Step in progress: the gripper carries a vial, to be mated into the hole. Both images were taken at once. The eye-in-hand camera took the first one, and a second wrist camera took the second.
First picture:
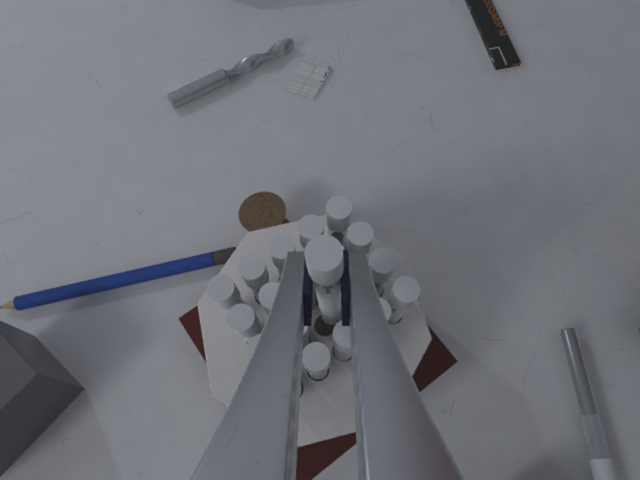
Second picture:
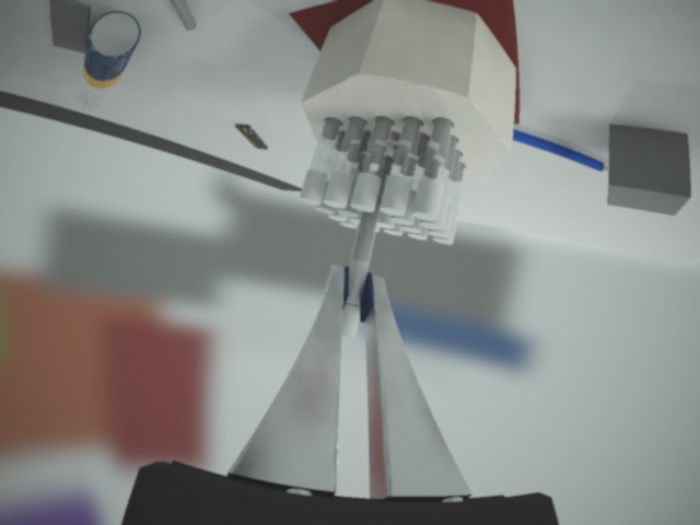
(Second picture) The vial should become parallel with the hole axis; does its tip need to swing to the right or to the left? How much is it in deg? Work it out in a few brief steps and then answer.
Tip at [379, 172]
50 mm back along its center line: [356, 278]
If it were straight, that would be at [352, 277]
The difference has a component of 4.0 px to the right
At about 2.27 px/mm, that's 4.0 / 2.27 = 1.8 mm
Its tail end leans asin(1.8 / 50) = 2° that way, so its tip points to the left
Final answer: right, 2°
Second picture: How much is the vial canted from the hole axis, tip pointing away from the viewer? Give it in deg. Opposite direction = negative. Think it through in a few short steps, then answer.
If it were straight, the vial would be seen about 70° from end-on
It's seen about 70° from end-on
Its tail end leans 70 - 70 = 0°
Final answer: 0
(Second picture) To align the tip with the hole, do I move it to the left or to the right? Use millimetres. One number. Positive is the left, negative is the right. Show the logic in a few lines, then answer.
Tip at [379, 172], hole at [394, 136]
Gap along the axis ≈ 20.4 mm
Pushed straight in, it lands at [388, 134]
Its miss has a component of 5.9 px to the left
Scale that way ≈ 2.08 px/mm
Offset = 5.9 / 2.08 = 2.8 mm
Final answer: -2.8
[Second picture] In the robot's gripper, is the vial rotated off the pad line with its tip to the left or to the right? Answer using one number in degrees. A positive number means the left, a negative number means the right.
2
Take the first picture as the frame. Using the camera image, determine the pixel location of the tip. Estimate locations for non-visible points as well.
[331, 314]
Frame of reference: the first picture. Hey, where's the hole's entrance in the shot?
[324, 325]
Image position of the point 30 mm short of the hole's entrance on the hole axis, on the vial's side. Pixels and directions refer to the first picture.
[324, 310]
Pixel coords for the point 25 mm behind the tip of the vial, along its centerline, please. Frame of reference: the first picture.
[329, 299]
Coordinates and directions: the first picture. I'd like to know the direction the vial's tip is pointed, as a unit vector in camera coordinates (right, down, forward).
[0.05, 0.35, 0.93]
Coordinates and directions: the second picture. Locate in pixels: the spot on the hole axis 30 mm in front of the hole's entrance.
[380, 192]
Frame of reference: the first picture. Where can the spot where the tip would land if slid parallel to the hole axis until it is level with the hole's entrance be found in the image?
[331, 324]
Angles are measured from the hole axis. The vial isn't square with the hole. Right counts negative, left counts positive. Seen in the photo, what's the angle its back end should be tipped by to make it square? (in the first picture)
-2°
